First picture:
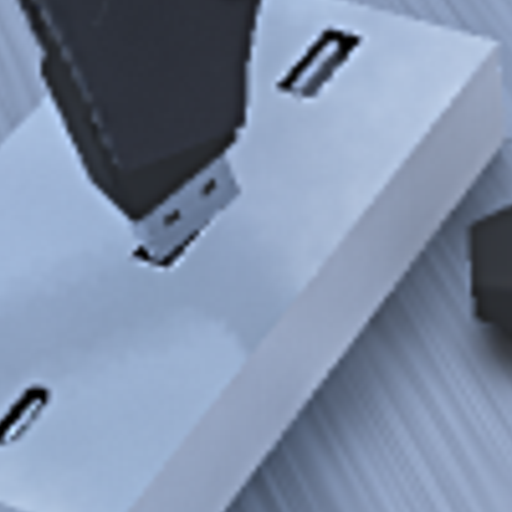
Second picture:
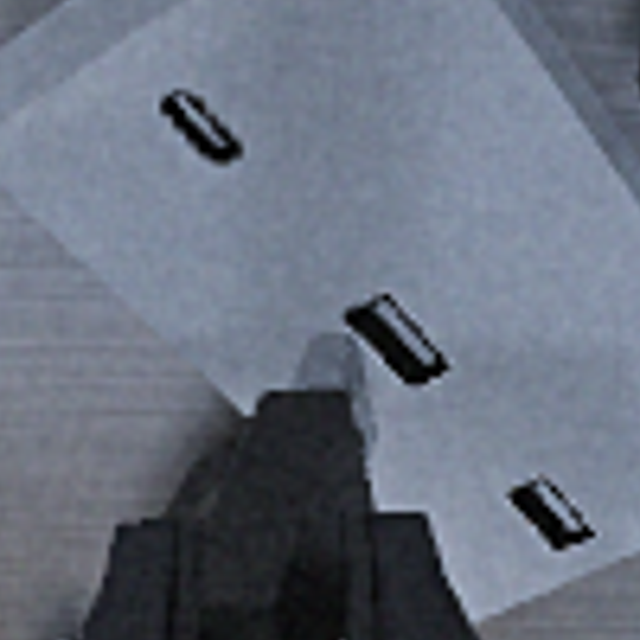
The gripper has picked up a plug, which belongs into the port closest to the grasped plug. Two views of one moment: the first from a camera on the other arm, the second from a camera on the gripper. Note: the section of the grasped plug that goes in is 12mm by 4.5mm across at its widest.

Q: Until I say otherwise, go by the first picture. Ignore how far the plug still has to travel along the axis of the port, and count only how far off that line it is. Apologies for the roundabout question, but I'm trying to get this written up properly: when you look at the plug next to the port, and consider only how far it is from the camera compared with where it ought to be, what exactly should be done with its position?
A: Move it farther from the camera

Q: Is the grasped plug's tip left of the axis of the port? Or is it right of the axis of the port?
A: Right

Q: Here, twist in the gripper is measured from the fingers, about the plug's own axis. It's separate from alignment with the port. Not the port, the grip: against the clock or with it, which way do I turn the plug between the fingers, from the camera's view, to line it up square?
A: with

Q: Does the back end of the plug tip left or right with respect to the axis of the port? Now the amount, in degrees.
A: Left, 5.8°

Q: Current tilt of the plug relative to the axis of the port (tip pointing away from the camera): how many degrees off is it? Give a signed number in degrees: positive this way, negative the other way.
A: +16.7

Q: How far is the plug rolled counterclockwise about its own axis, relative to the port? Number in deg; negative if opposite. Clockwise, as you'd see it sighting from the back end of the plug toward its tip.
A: -21.4
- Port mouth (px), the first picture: [179, 228]
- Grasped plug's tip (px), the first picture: [188, 216]
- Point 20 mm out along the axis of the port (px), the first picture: [151, 92]
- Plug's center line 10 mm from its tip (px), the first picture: [169, 169]
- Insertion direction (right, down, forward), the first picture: [0.09, 0.67, 0.73]
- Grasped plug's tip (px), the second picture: [345, 385]
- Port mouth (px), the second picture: [398, 342]
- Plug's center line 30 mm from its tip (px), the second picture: [275, 581]
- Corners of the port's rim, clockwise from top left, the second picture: [341, 315], [386, 291], [454, 368], [410, 390]
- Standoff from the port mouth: 6.3 mm
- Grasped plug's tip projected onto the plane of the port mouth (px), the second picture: [341, 341]
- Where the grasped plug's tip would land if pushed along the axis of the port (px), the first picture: [196, 258]

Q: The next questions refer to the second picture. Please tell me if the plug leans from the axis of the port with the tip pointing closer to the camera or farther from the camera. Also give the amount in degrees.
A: Farther, 11.7°
